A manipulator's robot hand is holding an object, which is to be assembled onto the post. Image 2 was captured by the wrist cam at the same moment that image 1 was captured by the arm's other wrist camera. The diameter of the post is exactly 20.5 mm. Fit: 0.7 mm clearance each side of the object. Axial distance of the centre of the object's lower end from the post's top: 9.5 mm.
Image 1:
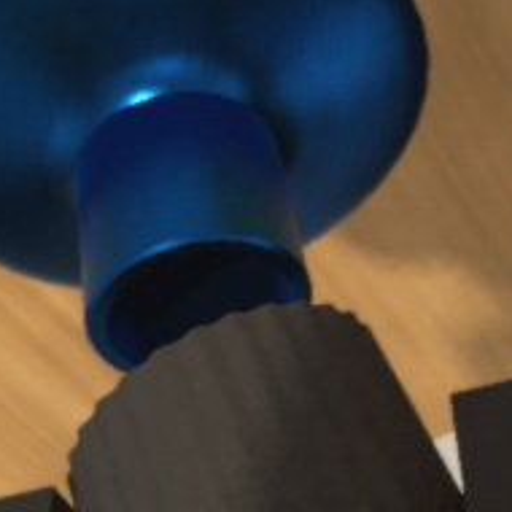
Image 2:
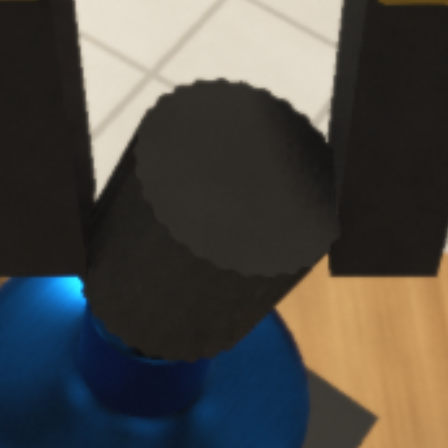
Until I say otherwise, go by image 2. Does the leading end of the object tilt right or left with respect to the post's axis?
left
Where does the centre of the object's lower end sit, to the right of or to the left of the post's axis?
right
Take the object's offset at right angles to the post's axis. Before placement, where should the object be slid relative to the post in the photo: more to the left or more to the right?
It should be slid more to the left.
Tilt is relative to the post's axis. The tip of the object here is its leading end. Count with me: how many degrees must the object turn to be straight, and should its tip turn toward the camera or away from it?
4 degrees, toward the camera.
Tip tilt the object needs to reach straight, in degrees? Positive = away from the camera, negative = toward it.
-4°
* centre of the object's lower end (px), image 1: (228, 417)
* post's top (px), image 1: (200, 315)
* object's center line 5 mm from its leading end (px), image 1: (251, 473)
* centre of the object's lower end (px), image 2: (172, 270)
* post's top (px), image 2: (158, 300)
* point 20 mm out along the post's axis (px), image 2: (177, 220)
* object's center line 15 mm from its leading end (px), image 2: (210, 219)
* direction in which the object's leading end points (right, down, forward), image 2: [-0.39, 0.43, 0.81]
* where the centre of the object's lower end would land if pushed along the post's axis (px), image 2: (162, 306)
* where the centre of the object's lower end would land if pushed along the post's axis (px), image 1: (212, 318)
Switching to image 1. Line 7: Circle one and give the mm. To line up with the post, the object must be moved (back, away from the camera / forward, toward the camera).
Forward, toward the camera, 0.6 mm
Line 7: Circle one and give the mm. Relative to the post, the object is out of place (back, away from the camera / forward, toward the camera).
Back, away from the camera, 0.6 mm
